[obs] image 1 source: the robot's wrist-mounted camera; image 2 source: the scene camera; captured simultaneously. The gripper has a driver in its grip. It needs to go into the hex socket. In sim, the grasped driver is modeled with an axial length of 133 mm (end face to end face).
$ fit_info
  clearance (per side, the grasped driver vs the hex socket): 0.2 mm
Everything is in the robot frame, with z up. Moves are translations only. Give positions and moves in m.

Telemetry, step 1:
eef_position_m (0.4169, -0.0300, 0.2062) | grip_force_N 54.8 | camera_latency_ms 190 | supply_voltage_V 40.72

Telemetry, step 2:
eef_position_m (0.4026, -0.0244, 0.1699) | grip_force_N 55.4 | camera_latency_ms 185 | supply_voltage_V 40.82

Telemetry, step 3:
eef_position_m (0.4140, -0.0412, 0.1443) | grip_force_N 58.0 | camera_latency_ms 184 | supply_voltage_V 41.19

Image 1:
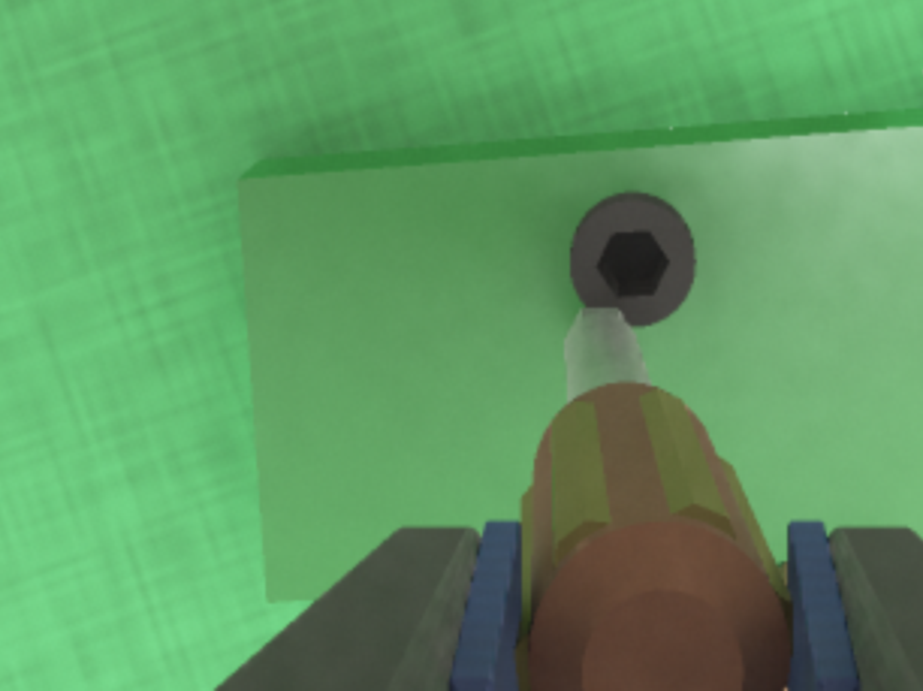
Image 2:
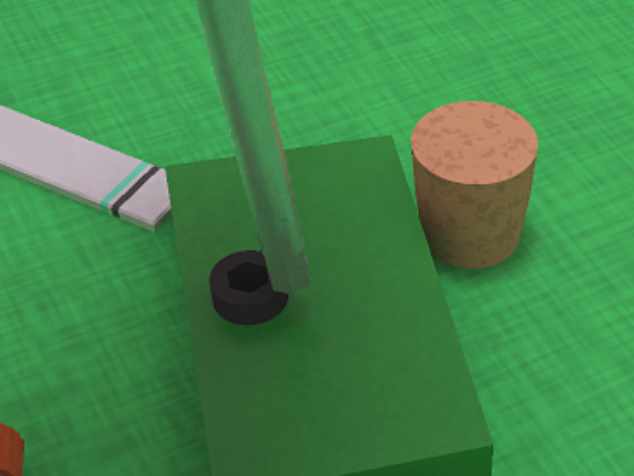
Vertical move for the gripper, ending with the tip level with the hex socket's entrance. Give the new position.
(0.4140, -0.0412, 0.1427)
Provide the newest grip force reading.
58.0 N
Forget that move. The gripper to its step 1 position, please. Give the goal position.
(0.4169, -0.0300, 0.2062)
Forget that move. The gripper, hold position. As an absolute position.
(0.4140, -0.0412, 0.1443)
